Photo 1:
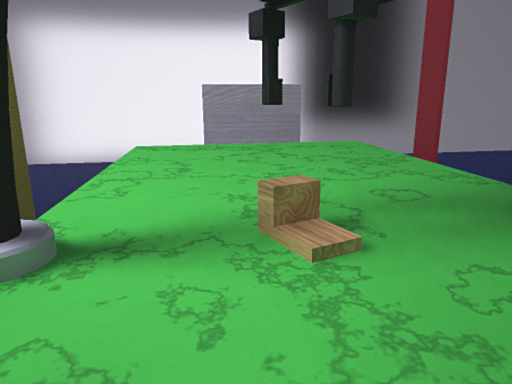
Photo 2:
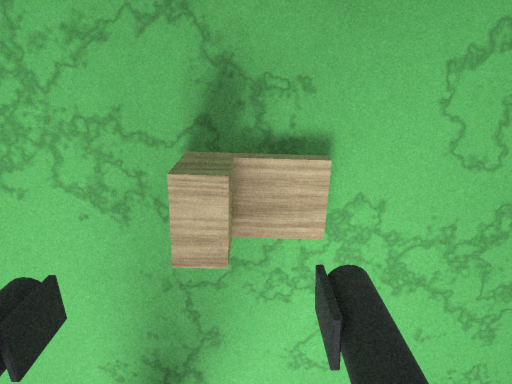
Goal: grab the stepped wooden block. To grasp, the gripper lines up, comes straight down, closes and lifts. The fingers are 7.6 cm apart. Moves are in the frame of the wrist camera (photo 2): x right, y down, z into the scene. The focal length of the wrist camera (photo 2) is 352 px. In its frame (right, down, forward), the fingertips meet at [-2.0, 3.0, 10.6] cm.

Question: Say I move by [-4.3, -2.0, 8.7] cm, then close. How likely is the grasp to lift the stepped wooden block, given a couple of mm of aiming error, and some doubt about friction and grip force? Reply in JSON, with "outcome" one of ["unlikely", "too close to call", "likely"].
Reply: {"outcome": "unlikely"}

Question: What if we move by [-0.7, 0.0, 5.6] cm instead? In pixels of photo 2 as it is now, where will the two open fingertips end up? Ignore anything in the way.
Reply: [113, 260] and [278, 254]

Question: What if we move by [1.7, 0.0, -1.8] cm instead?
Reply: [91, 318] and [398, 307]

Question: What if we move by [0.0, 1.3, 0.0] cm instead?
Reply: [62, 340] and [314, 331]

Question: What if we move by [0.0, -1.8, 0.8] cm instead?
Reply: [75, 234] and [310, 225]
